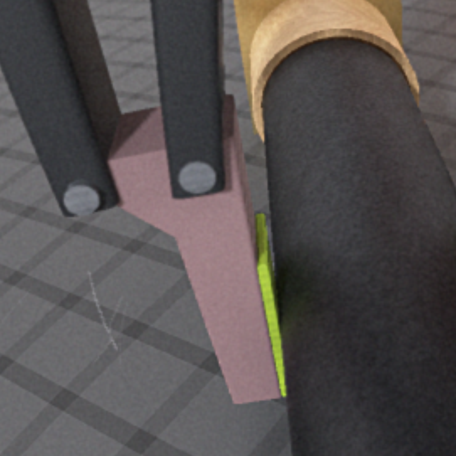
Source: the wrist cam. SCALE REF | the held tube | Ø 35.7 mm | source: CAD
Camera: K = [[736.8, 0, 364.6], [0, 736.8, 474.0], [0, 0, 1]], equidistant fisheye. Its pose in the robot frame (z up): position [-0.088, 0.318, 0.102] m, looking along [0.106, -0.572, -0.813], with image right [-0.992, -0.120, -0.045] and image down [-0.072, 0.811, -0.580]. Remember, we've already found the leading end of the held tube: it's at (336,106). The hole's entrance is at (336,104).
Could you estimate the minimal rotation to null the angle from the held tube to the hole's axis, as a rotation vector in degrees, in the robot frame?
[0, 0, 0]
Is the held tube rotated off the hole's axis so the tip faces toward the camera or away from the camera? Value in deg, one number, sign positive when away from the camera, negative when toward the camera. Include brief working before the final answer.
Tip at (336,106)
50 mm back along its center line: (365,217)
If it were straight, that would be at (366,217)
The difference has a component of 0.1 px toward the camera
At about 4.27 px/mm, that's 0.1 / 4.27 = 0.0 mm
Its tail end leans asin(0.0 / 50) = 0° that way
=> 0
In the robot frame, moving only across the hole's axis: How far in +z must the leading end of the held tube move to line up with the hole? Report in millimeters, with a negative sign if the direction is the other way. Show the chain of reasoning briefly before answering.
Move right ≈ 0.2 mm, along [-0.95, -0.26, 0.16]
Move away from the camera ≈ -0.3 mm, along [-0.16, -0.04, -0.99]
z: 0.2 × 0.16 + -0.3 × -0.99 = 0.3 mm
=> 0.3
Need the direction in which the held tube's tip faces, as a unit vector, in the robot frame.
[0.26, -0.97, 0.00]
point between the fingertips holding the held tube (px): (388,353)
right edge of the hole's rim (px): (410,86)
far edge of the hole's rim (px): (353,164)
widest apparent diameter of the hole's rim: 151 px
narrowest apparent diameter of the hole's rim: 130 px
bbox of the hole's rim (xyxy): [261, 36, 410, 167]
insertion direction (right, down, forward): [-0.14, -0.80, 0.58]
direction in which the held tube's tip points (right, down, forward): [-0.14, -0.80, 0.58]
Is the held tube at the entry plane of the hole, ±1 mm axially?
yes
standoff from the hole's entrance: 0.2 mm
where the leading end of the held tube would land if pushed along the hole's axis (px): (336,105)
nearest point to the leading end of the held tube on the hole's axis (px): (337,105)
